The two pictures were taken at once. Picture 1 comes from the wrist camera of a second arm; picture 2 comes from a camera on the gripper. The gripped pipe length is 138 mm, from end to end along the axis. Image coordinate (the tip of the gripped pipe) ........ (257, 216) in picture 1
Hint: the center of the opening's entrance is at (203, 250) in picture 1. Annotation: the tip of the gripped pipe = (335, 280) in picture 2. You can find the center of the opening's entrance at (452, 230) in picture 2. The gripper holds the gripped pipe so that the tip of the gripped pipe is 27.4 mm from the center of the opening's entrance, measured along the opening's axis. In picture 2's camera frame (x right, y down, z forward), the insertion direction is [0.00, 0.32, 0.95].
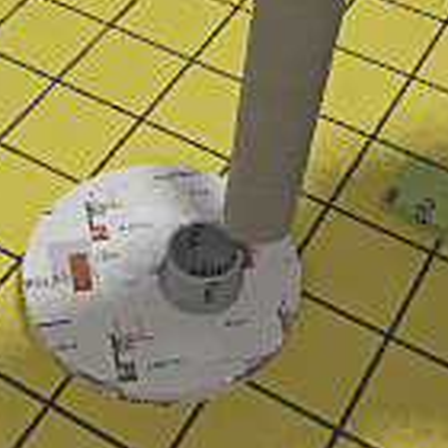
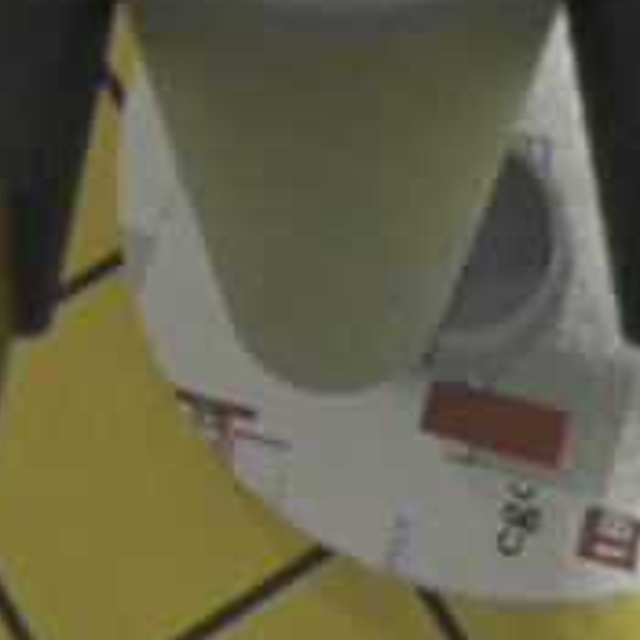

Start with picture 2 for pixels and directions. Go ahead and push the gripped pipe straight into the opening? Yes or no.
No. Shift the gripped pipe 12.6 mm right and 9.2 mm toward the top of the picture. Then push it straight in.
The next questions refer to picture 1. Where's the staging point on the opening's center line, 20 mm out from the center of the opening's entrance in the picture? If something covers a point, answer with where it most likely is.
(208, 212)
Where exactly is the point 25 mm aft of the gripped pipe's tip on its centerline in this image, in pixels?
(268, 160)
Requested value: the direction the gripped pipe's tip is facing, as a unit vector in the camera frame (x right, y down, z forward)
[-0.01, 0.61, 0.79]
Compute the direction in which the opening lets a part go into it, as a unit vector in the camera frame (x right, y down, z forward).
[-0.01, 0.61, 0.79]
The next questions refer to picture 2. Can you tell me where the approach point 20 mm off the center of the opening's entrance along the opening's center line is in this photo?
(462, 197)
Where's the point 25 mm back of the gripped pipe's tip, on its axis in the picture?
(336, 238)
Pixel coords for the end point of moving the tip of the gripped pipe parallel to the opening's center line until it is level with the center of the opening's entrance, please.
(335, 316)
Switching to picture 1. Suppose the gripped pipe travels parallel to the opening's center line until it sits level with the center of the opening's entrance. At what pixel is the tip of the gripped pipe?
(247, 269)
